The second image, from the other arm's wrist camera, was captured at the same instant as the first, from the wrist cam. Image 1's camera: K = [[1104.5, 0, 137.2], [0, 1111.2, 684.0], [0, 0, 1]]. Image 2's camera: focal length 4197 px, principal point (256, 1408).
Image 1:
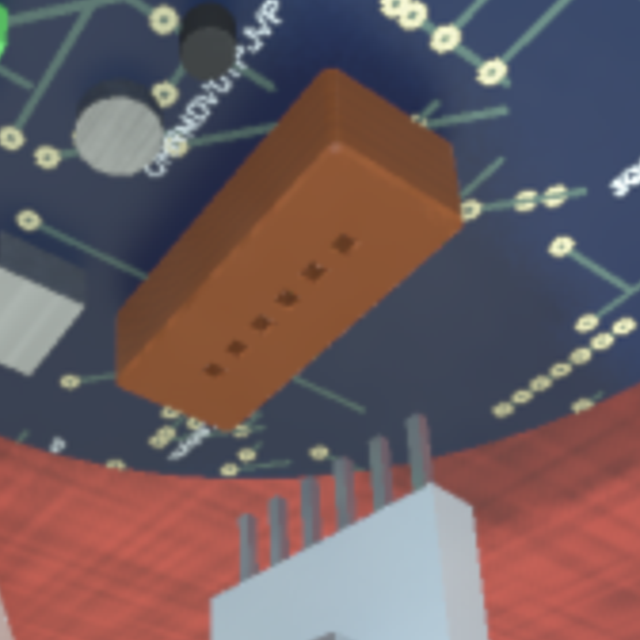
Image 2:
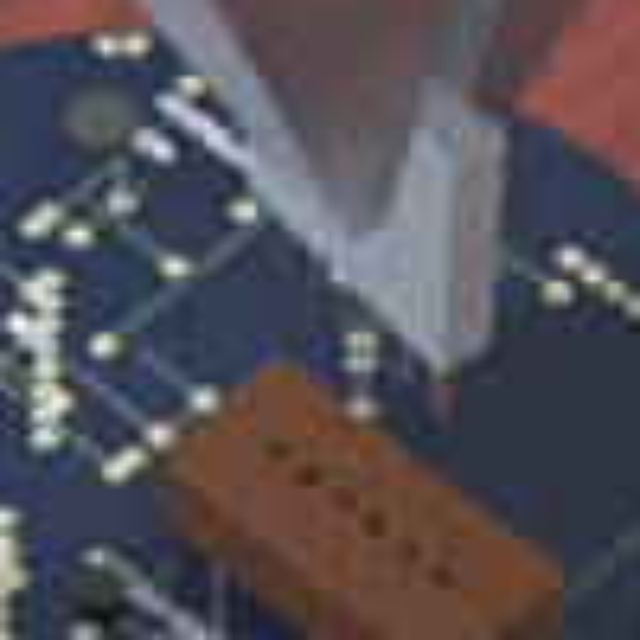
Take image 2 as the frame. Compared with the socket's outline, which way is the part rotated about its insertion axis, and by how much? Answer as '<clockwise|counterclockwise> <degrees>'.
clockwise 7
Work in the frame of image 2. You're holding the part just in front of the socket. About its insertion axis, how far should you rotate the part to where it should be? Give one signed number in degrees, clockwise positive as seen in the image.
-7°
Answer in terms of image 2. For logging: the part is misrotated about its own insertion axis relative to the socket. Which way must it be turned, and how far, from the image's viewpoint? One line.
counterclockwise 7 degrees
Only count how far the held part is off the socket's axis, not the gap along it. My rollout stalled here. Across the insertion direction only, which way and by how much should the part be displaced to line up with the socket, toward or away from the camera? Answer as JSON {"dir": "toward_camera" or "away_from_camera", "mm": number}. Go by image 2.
{"dir": "toward_camera", "mm": 3.4}
